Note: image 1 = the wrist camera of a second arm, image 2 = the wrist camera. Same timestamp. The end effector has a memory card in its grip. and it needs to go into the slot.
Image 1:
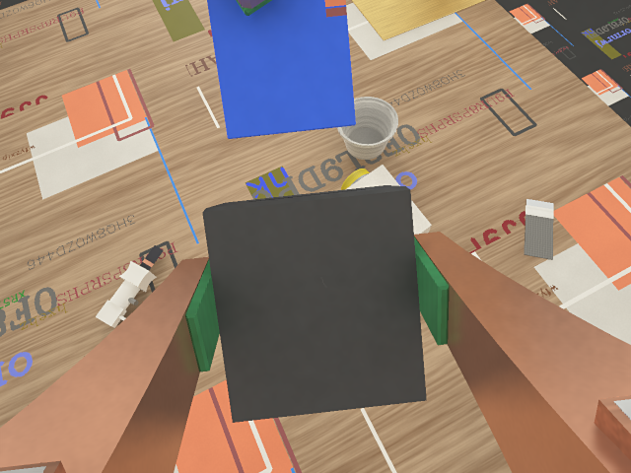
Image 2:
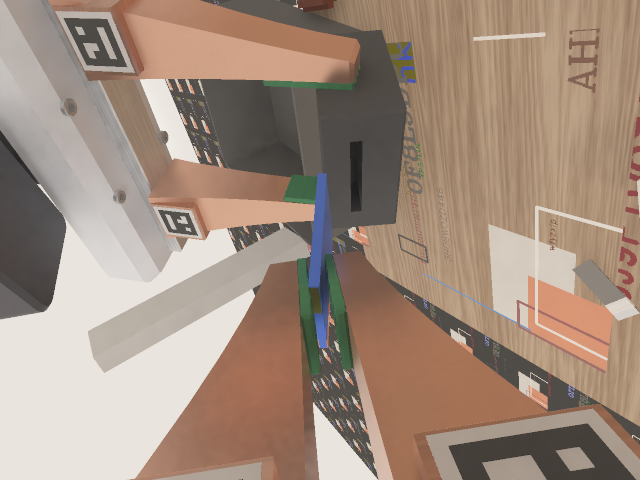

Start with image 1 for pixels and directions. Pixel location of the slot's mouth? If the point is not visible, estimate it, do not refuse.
[307, 195]
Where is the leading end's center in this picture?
[292, 132]
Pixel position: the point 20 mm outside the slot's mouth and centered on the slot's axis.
[296, 99]
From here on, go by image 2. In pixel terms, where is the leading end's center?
[325, 209]
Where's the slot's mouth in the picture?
[356, 179]
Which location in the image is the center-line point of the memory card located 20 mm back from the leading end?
[322, 273]
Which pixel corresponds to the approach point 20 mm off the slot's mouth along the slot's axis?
[364, 233]
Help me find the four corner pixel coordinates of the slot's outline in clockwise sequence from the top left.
[349, 141], [362, 140], [361, 211], [351, 211]
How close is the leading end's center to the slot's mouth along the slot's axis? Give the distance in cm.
1.2 cm
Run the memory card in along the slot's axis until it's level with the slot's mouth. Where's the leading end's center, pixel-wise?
[323, 177]
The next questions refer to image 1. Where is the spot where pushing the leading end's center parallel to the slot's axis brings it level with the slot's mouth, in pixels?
[299, 198]
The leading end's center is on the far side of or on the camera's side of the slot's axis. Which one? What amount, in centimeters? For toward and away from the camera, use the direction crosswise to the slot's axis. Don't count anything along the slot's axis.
0.9 cm to the camera's side
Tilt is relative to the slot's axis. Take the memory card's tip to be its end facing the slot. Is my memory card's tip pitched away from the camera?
Yes.
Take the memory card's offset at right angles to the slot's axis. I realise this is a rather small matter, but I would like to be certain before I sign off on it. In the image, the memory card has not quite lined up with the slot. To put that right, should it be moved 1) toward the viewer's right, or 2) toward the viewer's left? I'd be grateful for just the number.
1
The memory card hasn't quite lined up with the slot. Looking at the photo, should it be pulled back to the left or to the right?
It should be pulled back to the right.
